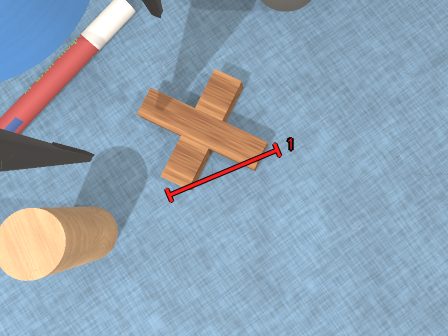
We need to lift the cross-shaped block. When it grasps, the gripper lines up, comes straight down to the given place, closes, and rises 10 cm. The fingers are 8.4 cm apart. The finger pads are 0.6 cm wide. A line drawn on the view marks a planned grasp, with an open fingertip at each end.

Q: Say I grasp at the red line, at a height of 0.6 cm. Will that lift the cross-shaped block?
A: No.
